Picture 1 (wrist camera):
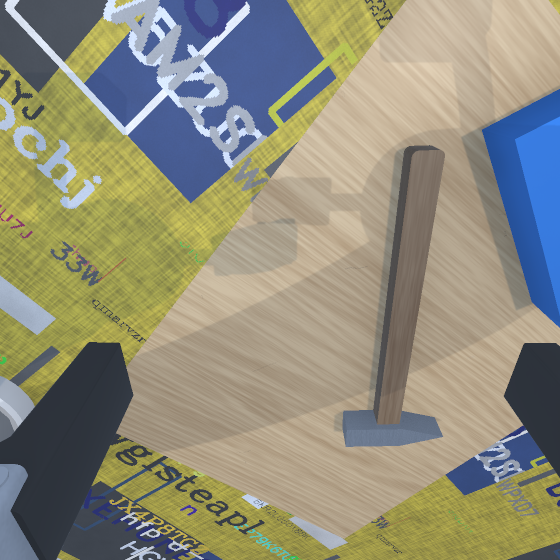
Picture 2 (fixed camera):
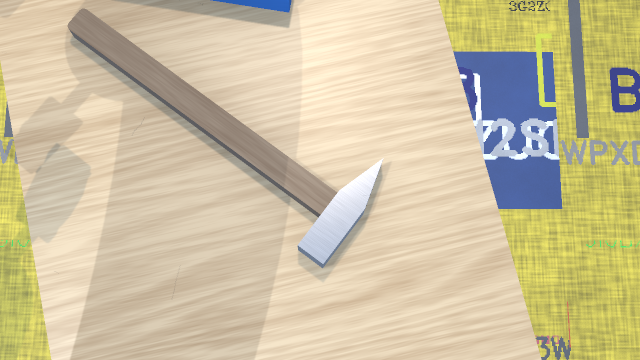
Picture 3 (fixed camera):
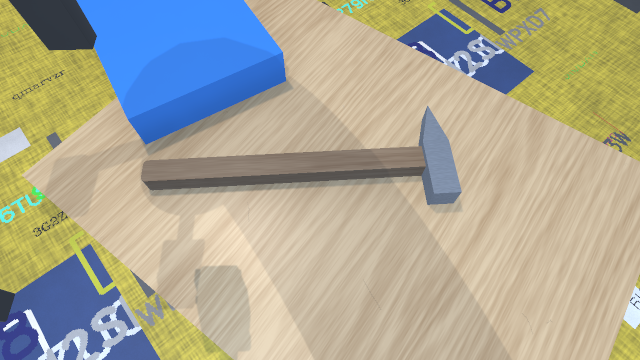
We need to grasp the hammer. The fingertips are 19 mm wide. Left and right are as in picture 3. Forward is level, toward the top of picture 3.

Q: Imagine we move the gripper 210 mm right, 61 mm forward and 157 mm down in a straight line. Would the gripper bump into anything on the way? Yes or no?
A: Yes
